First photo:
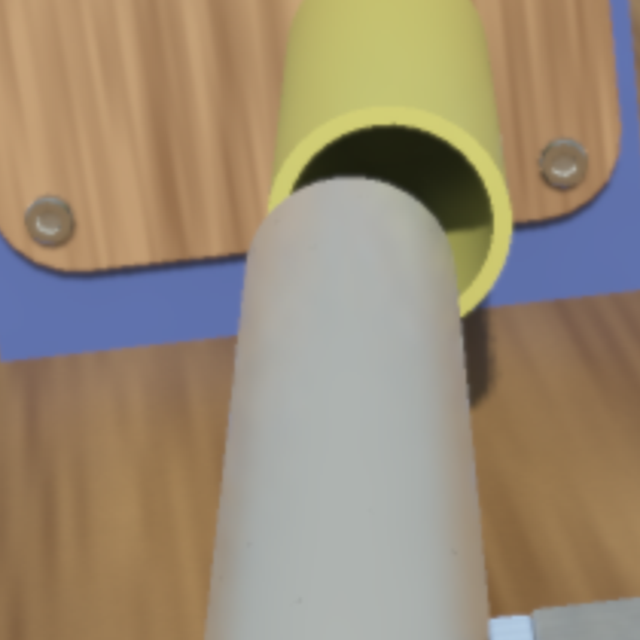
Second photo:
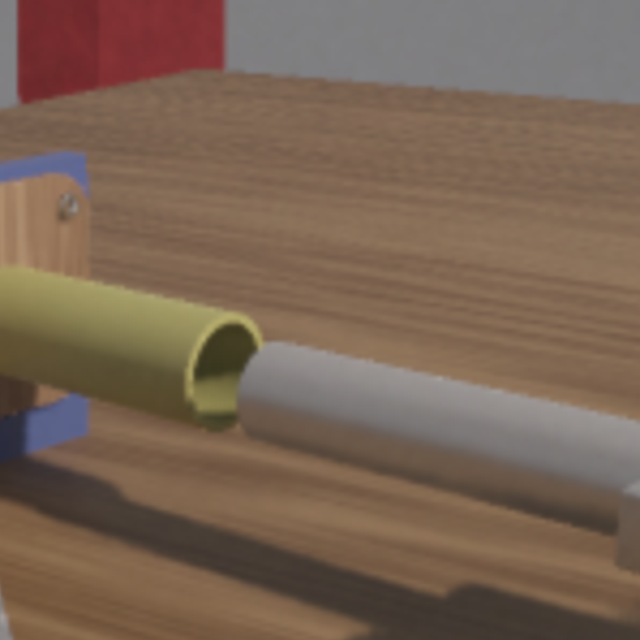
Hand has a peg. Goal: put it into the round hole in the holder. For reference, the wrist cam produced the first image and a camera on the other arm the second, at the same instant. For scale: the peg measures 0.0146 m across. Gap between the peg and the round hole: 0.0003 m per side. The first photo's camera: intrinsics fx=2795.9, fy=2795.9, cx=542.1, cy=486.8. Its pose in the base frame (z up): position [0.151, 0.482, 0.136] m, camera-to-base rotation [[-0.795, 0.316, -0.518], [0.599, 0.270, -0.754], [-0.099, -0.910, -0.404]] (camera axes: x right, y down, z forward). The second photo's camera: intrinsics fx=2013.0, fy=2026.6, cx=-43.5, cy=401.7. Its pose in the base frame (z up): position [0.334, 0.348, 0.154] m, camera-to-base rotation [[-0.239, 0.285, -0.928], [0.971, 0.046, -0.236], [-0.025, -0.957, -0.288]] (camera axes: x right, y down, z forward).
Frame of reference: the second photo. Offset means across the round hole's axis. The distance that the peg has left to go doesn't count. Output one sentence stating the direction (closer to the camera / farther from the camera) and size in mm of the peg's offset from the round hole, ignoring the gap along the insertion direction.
The peg is 2.5 mm closer to the camera.
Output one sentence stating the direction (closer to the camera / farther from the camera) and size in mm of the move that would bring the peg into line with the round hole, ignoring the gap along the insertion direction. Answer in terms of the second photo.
Move it 2.5 mm farther from the camera.
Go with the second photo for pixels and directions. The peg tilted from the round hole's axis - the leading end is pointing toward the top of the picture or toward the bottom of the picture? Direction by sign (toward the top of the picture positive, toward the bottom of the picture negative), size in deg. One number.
0
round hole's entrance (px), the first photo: (389, 224)
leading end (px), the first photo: (350, 278)
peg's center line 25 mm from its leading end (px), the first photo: (349, 414)
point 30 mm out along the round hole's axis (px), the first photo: (391, 374)
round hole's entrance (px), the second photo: (226, 373)
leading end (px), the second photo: (269, 391)
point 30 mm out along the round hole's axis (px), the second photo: (394, 414)
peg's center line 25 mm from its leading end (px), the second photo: (416, 428)
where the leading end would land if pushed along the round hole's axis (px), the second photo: (213, 377)
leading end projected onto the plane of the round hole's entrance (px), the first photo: (352, 231)
